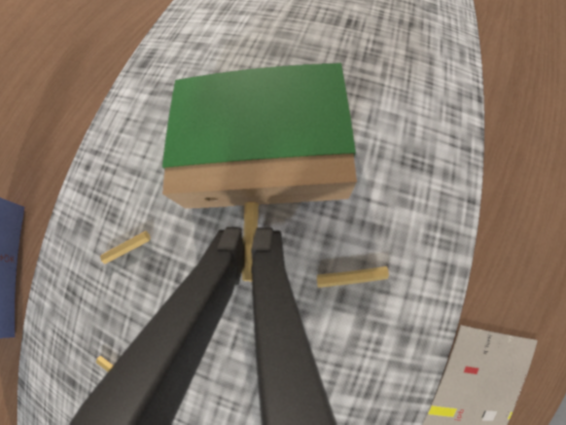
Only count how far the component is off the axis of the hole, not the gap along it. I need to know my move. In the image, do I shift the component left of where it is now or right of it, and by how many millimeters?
Left of it, 16.2 mm
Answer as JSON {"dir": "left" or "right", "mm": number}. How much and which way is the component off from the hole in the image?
{"dir": "right", "mm": 16.2}
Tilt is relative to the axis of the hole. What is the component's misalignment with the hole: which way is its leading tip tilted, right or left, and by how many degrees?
Right, 3.1 degrees
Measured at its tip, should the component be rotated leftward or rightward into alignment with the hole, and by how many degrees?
Leftward, 3.1°
